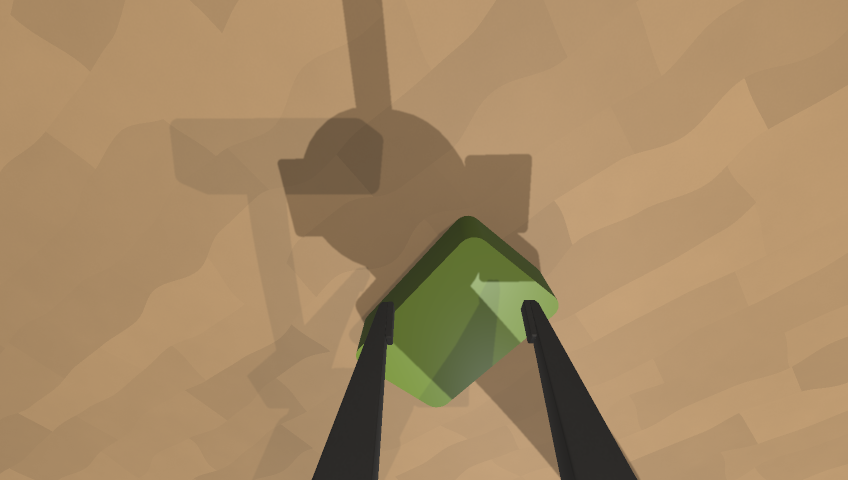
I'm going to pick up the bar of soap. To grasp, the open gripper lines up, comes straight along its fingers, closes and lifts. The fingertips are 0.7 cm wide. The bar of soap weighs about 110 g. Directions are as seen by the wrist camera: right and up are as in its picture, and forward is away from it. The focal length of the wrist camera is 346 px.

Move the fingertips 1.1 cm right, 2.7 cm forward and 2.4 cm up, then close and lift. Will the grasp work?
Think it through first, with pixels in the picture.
Open fingertips: (422, 242) and (528, 240)
Their height above the table: 1.9 cm
Way in: clear.
The fingers overlap it by 1.0 cm from their tips.
They meet a corner or a slope.
That's too steep for friction to hold.
Answer: No.
